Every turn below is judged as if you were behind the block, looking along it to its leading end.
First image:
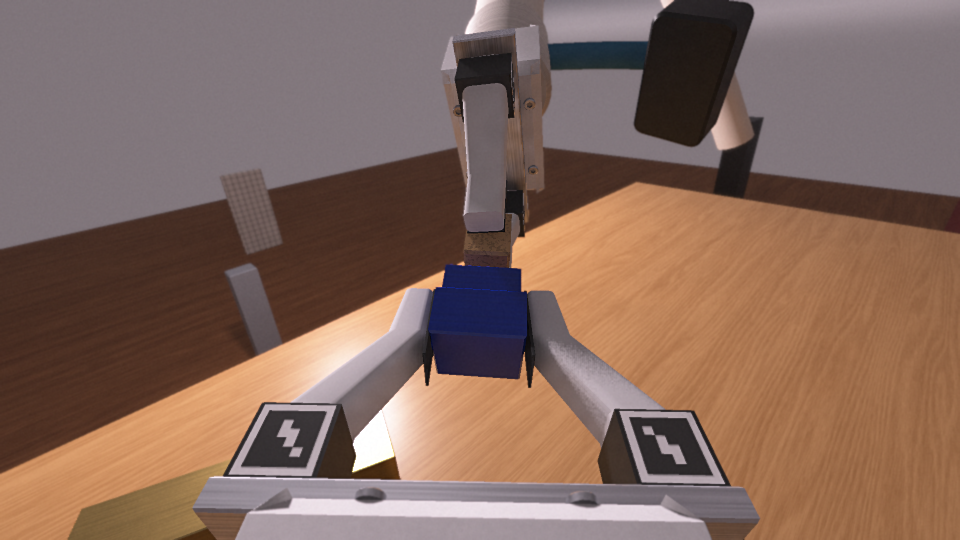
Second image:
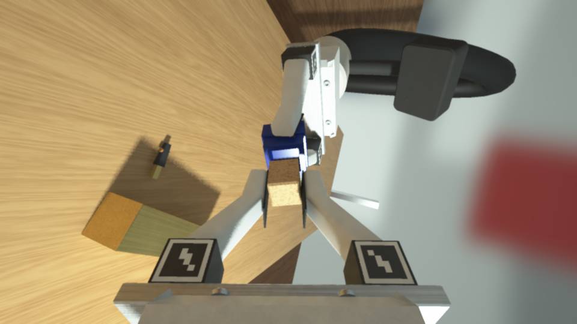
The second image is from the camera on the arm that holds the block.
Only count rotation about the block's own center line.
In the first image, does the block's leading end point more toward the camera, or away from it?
toward
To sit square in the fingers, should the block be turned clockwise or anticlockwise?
clockwise
